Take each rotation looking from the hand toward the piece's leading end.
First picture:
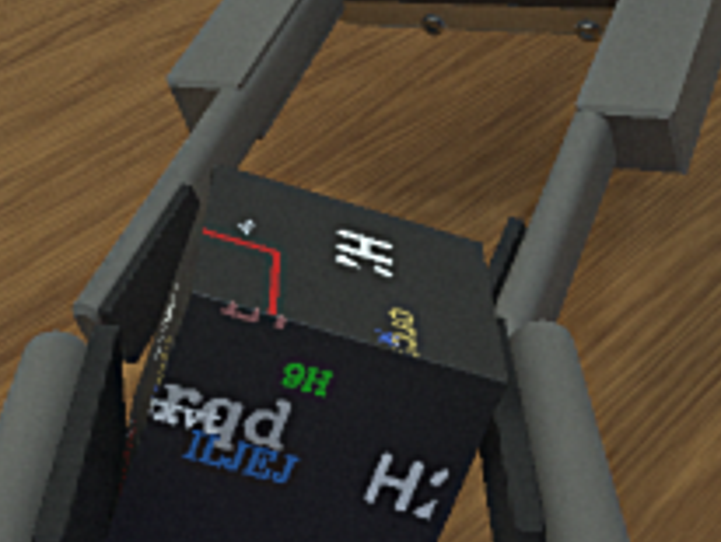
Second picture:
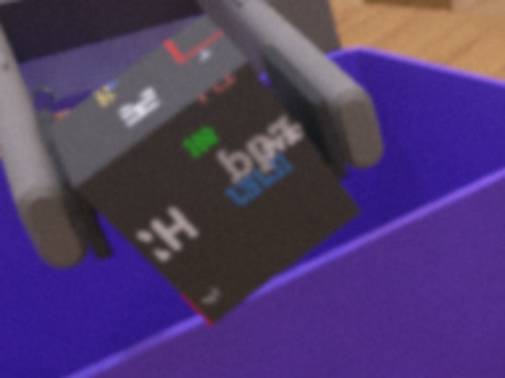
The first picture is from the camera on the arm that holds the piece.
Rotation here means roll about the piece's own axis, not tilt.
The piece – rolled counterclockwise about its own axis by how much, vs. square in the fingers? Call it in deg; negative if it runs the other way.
-20
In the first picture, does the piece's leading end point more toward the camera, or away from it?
Away
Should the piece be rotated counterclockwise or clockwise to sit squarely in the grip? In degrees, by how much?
Counterclockwise, 20°
